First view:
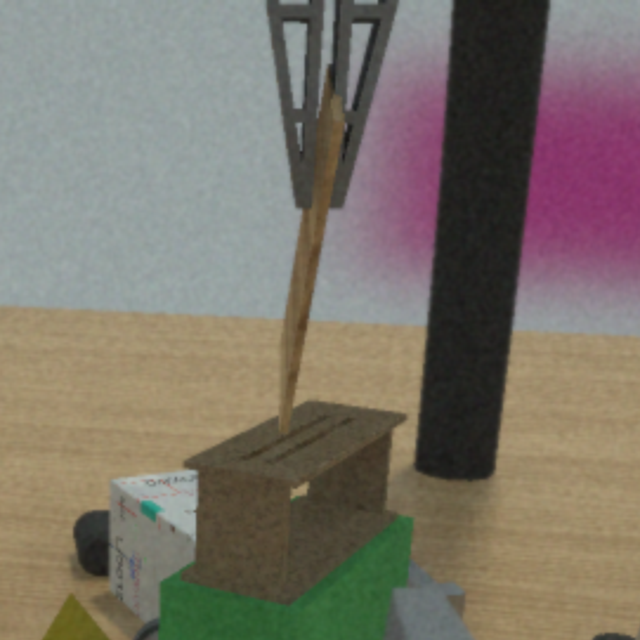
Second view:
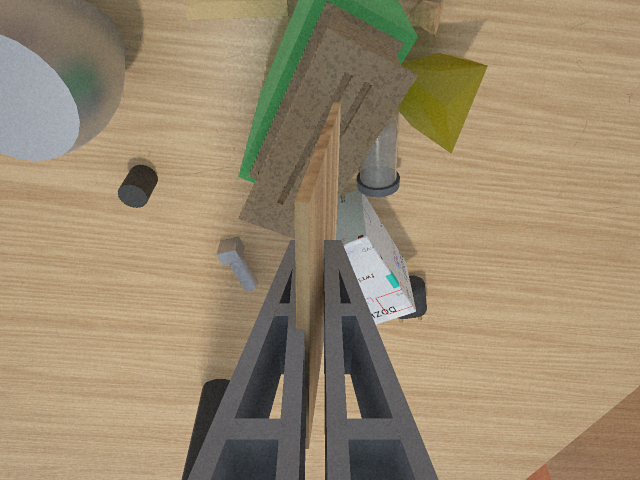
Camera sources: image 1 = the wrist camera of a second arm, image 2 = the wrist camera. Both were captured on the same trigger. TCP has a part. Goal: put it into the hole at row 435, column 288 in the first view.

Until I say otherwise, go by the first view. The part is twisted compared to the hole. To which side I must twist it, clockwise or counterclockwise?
Clockwise
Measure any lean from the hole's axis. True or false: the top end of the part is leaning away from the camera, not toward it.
False
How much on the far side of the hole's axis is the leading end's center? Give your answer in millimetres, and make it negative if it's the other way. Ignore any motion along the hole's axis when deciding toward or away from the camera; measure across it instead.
5.5
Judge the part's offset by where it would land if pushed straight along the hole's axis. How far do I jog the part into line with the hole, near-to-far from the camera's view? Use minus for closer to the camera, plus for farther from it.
-5.5 mm
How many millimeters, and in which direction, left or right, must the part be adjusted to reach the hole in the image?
2.4 mm, right
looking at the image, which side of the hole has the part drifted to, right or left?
left
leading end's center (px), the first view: [283, 384]
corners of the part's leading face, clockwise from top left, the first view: [280, 341], [287, 342], [287, 433], [278, 432]
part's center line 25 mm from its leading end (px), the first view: [297, 304]
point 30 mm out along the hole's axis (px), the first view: [294, 333]
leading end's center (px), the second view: [334, 187]
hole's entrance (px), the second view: [328, 153]
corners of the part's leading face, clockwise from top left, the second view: [333, 102], [340, 103], [335, 257], [329, 257]
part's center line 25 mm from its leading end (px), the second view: [328, 216]
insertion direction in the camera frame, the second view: [0.00, -0.66, 0.75]
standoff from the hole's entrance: 13.9 mm
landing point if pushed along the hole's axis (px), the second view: [333, 166]
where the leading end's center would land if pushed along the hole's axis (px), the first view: [281, 430]
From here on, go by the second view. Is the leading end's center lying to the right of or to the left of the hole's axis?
right
